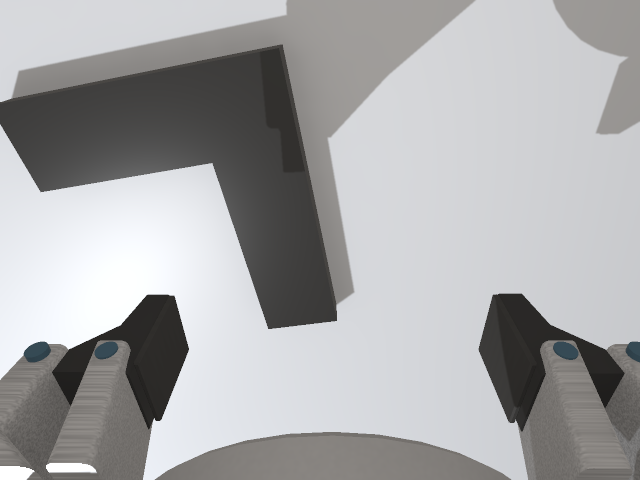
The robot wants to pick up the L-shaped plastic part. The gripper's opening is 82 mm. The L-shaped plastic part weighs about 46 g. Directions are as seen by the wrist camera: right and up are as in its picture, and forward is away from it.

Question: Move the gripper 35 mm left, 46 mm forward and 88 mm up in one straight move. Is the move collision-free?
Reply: No.

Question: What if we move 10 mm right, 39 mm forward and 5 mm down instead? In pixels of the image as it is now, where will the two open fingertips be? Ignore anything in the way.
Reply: (244, 315) and (467, 314)

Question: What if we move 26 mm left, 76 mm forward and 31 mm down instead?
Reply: (183, 355) and (359, 356)

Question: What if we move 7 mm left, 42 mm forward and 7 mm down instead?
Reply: (203, 318) and (420, 318)

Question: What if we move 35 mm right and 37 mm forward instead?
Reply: (313, 302) and (540, 301)
